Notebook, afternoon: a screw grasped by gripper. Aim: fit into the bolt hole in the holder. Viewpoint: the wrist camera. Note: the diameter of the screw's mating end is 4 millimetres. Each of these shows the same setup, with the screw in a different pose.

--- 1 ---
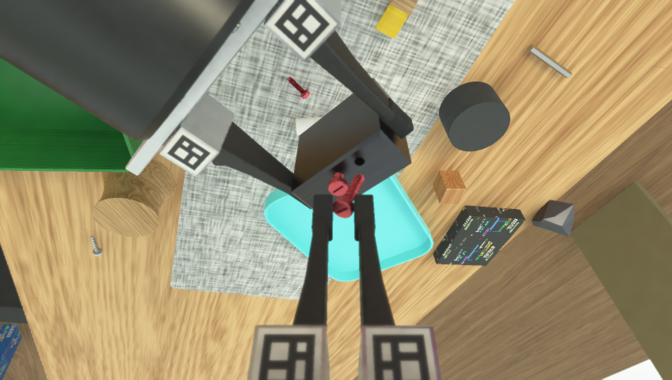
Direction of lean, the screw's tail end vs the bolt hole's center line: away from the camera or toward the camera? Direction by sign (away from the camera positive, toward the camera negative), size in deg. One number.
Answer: -4
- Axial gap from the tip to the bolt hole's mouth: 6.6 mm

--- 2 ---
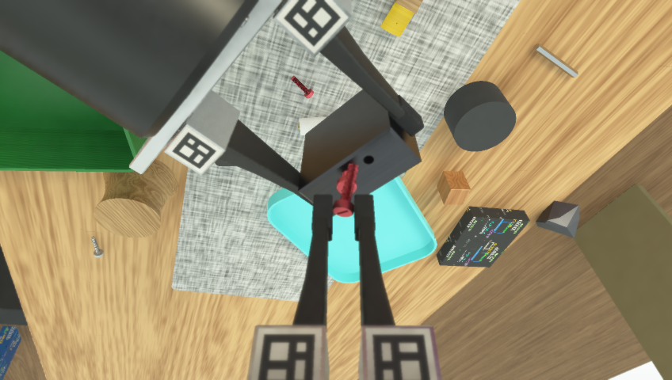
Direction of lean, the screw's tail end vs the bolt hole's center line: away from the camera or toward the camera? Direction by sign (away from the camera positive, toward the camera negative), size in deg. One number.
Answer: 15
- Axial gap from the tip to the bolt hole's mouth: 4.1 mm

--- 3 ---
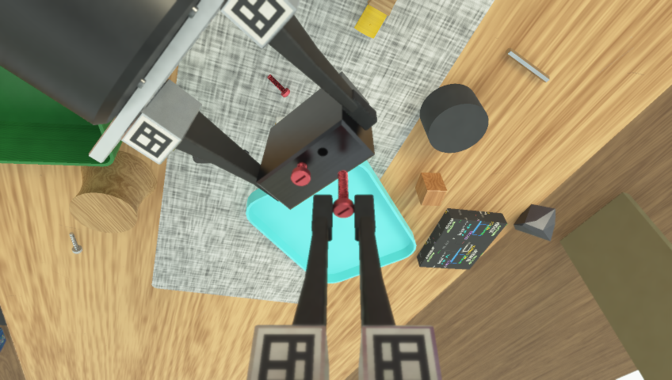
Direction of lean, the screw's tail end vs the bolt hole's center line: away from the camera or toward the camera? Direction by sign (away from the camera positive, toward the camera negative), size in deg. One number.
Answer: 2
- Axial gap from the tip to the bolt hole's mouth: 8.5 mm

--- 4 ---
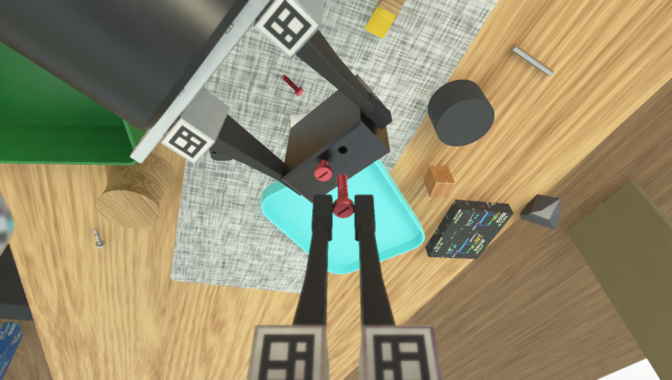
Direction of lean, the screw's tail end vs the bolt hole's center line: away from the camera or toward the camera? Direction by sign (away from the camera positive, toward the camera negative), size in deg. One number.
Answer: -5
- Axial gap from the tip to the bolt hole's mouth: 21.6 mm

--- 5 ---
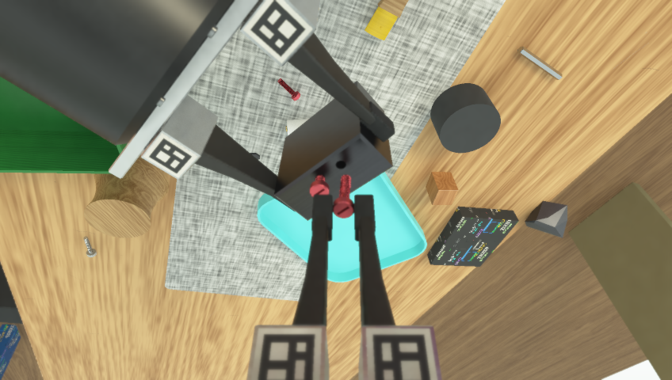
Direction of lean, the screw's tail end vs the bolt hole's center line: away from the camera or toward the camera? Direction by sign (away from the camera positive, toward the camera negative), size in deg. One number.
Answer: -6
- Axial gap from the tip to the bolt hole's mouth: 5.4 mm

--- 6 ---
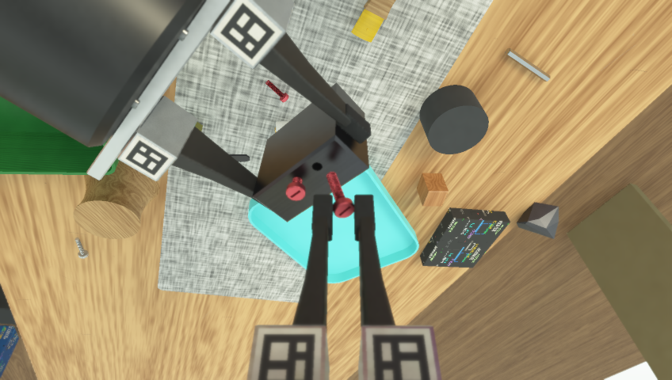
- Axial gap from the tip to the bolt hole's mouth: 5.8 mm

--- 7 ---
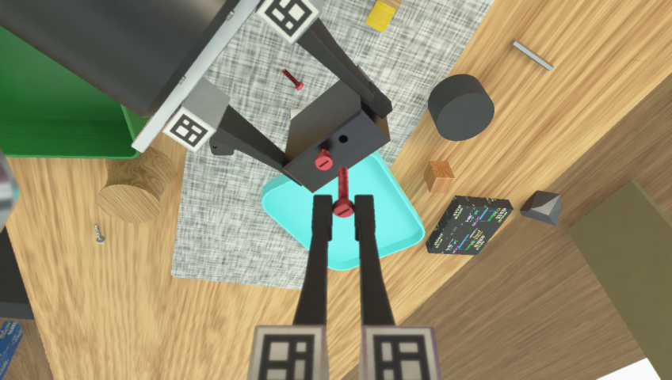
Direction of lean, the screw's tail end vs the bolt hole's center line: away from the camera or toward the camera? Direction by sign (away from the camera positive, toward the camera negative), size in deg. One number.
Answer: 7
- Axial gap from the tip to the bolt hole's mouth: 25.2 mm

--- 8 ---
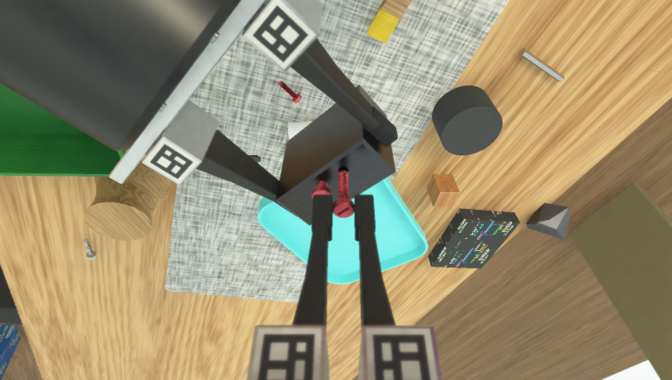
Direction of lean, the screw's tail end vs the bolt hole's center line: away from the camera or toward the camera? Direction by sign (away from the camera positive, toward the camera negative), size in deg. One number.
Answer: 0
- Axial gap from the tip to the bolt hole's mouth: 2.8 mm
